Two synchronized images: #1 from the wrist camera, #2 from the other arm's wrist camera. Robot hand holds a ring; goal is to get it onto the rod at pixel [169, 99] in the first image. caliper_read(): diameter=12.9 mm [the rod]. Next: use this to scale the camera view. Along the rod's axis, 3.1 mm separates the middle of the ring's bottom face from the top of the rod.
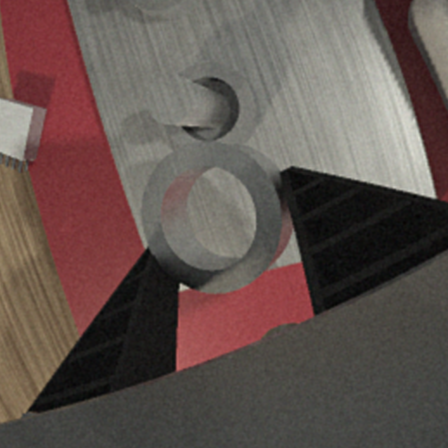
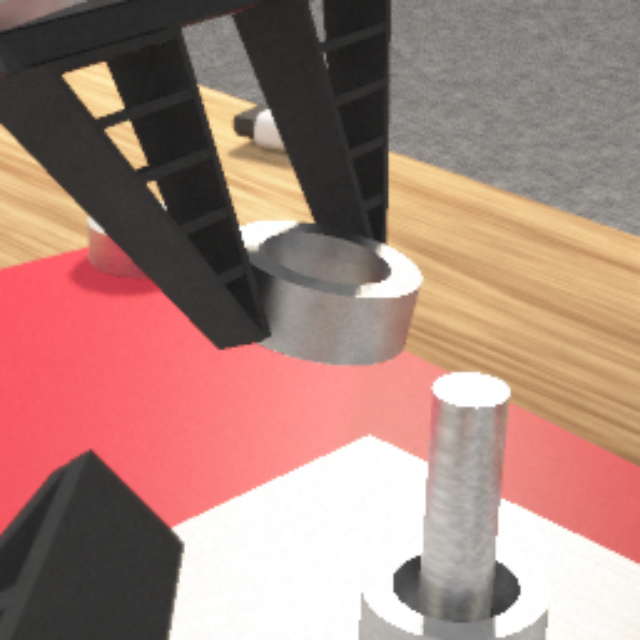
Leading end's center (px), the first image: (227, 211)
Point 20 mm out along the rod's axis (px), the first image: (136, 91)
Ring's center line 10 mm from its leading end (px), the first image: (210, 217)
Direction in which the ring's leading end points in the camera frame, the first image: [0.40, -0.12, 0.91]
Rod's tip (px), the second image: (471, 389)
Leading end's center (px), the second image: (312, 324)
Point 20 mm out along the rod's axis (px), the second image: (479, 278)
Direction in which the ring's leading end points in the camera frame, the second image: [-0.25, 0.92, 0.31]
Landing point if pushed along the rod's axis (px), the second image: (311, 340)
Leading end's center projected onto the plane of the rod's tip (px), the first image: (230, 209)
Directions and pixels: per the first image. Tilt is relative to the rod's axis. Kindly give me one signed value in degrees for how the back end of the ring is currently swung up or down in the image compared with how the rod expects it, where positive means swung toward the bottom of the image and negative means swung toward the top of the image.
-5°
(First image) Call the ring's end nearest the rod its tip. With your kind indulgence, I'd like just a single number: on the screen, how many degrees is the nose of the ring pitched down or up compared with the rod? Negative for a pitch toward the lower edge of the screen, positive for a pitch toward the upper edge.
-5°
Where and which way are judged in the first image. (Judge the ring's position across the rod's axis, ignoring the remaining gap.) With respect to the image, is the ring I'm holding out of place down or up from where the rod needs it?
down
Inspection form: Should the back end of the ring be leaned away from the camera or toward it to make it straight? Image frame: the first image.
The back end should be leaned 10° toward the camera.
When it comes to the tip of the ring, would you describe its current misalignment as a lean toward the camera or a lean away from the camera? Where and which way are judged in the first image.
Toward
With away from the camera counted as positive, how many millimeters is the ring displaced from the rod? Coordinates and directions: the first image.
-11.1 mm
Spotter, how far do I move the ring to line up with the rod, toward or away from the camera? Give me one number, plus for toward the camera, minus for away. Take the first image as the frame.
-11.1 mm
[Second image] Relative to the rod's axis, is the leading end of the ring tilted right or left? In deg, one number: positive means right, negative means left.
-10
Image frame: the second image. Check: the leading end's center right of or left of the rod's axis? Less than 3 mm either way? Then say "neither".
Left
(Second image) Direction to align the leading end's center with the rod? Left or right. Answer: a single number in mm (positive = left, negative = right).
-27.5
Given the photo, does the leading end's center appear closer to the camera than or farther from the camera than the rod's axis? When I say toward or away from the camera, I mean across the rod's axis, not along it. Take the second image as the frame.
Farther
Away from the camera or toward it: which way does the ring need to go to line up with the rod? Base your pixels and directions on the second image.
toward
